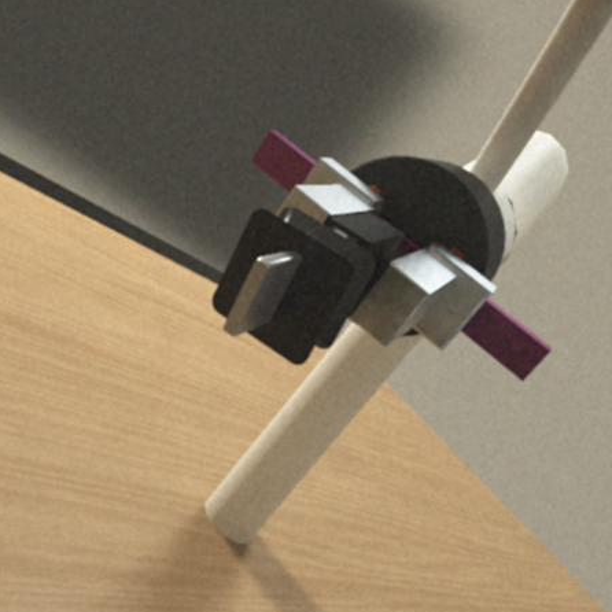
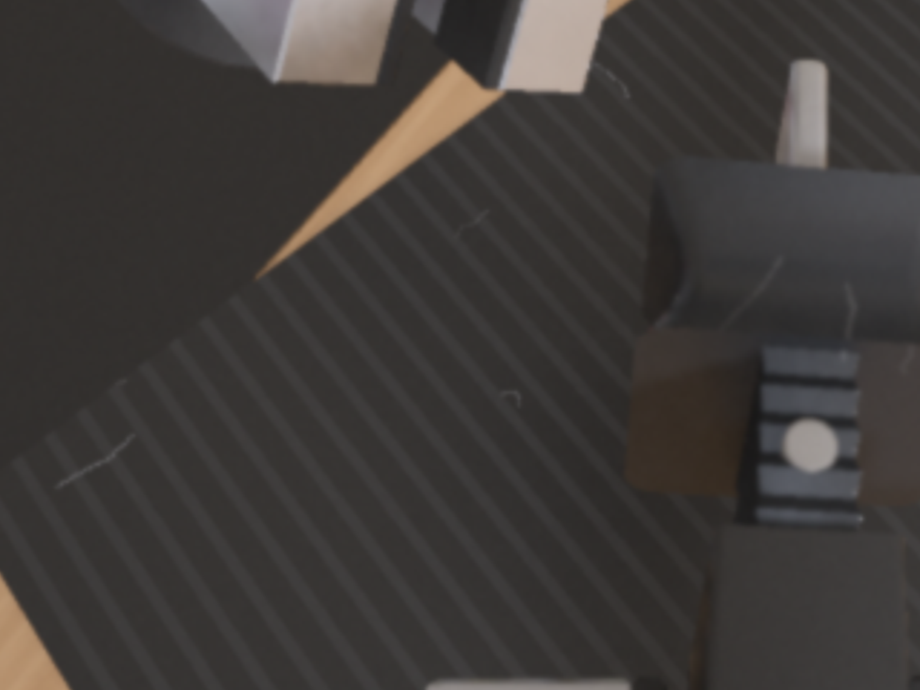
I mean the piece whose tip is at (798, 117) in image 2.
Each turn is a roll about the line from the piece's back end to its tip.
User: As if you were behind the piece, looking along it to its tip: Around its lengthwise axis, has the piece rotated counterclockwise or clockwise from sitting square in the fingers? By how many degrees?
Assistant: Clockwise, 8 degrees

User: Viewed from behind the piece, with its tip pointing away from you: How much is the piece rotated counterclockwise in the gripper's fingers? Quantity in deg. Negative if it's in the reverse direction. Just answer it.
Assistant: -8

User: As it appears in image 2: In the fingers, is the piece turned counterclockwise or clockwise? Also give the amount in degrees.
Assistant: Clockwise, 8 degrees
